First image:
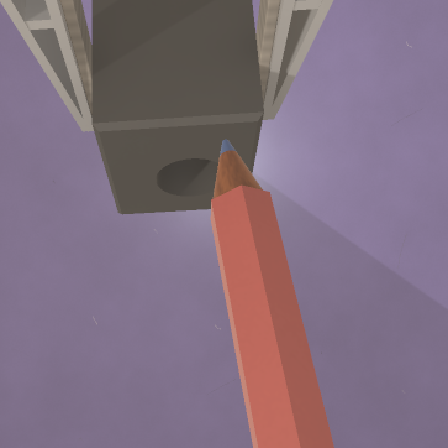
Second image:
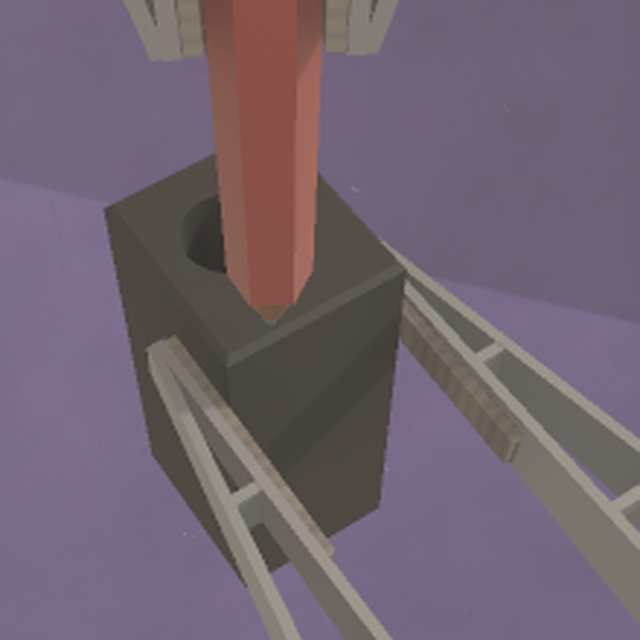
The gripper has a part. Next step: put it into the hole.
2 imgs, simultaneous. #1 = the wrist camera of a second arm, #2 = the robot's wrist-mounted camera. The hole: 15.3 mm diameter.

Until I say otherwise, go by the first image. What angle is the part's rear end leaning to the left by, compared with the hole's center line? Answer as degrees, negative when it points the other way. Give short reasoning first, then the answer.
Leading end at (225, 141)
50 mm back along its center line: (287, 424)
If it were straight, that would be at (249, 435)
The difference has a component of 34.9 px to the right
At about 7.19 px/mm, that's 34.9 / 7.19 = 4.9 mm
Its rear end leans asin(4.9 / 50) = 6° that way, so its leading end points to the left
Answer: -6
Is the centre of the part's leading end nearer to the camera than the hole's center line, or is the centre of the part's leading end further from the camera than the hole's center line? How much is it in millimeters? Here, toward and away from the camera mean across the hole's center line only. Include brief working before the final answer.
The first image: leading end at (225, 141), hole at (191, 178)
The second image: leading end at (271, 321), hole at (231, 232)
Let g be the gap along the axis, d the offset away from the first image's camera, and s the offset to the right in the first image
s ≈ 6.9 mm
In the first image it looks -5.9 mm out along the axis: 0.86 g + 0.5 d - 0.02 s = -5.9
In the second image it looks 4.6 mm across the axis (right is positive): -0.54 d - 0.84 s = 4.6
Solving: g = 4.5 mm, d = -19.3 mm
Answer: 19.3 mm nearer
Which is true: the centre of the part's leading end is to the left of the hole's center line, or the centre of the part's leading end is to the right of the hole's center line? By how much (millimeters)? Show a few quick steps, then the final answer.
Leading end at (225, 141), hole at (191, 178)
Gap along the axis ≈ 4.7 mm
Pushed straight in, it lands at (223, 118)
Its miss has a component of 35.6 px to the right
Scale that way ≈ 5.15 px/mm
Offset = 35.6 / 5.15 = 6.9 mm
Answer: 6.9 mm right
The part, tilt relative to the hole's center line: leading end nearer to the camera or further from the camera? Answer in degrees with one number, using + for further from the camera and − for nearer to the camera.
8
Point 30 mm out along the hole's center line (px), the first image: (199, 314)
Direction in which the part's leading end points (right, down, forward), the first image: [-0.12, -0.89, 0.44]
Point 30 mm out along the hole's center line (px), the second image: (220, 77)
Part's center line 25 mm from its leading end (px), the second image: (268, 226)
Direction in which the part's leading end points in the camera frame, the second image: [0.02, 0.34, 0.94]
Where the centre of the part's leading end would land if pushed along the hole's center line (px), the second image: (271, 341)
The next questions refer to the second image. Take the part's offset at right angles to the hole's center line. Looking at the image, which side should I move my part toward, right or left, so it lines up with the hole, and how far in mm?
Left, 5.0 mm
